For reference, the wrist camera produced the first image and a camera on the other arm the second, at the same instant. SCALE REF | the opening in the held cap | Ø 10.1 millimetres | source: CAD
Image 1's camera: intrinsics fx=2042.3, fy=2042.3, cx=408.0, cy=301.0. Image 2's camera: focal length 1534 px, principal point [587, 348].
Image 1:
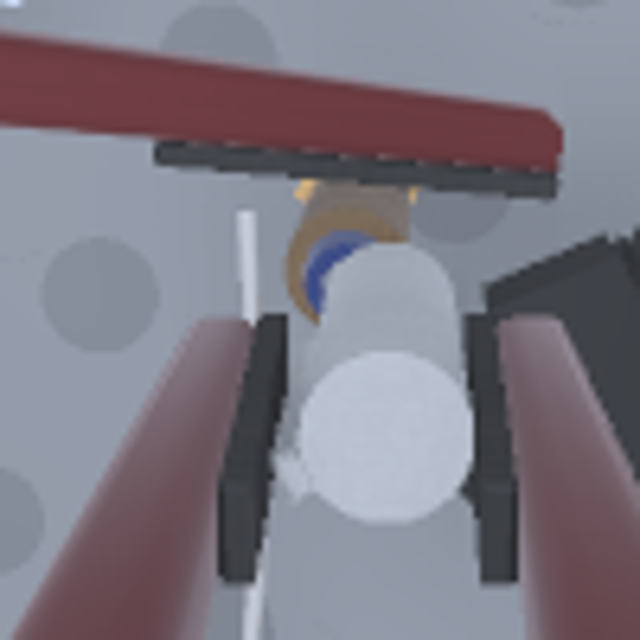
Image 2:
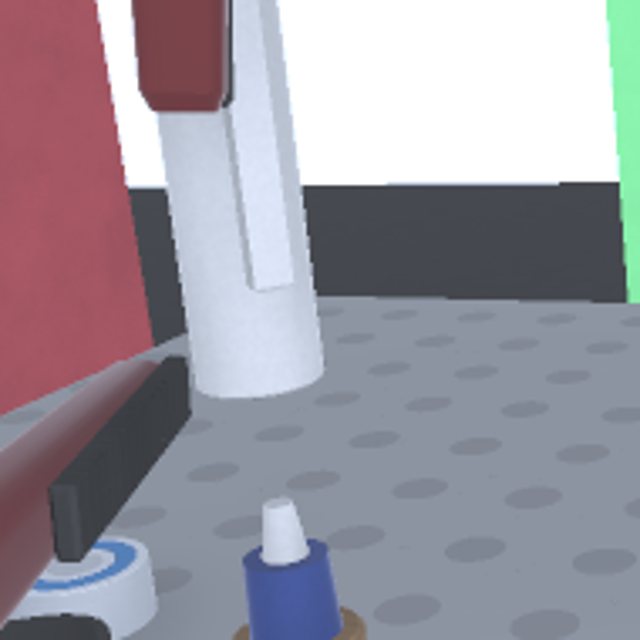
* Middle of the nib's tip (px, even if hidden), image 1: [343, 293]
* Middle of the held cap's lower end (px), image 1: [389, 305]
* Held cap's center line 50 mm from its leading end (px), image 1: [387, 430]
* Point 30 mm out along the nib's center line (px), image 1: [332, 350]
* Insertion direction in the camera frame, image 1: [0.00, -0.17, 0.99]
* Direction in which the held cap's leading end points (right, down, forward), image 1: [-0.01, -0.18, 0.98]
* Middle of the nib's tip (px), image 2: [277, 502]
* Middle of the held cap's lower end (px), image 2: [261, 380]
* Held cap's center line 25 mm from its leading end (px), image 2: [226, 125]
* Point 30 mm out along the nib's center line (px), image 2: [233, 197]
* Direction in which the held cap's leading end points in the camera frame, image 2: [0.07, 0.96, 0.27]
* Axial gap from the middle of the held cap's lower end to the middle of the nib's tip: 11 mm
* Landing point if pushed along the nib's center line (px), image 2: [276, 486]
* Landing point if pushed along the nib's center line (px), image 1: [390, 286]
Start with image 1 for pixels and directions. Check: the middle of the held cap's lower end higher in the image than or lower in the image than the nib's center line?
Higher
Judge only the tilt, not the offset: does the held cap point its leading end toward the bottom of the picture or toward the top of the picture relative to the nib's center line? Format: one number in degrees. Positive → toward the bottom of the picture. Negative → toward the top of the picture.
0
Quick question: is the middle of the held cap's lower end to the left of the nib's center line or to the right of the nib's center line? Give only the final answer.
Right
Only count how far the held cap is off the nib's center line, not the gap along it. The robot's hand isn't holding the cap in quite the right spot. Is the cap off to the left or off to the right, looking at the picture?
It's off to the right.
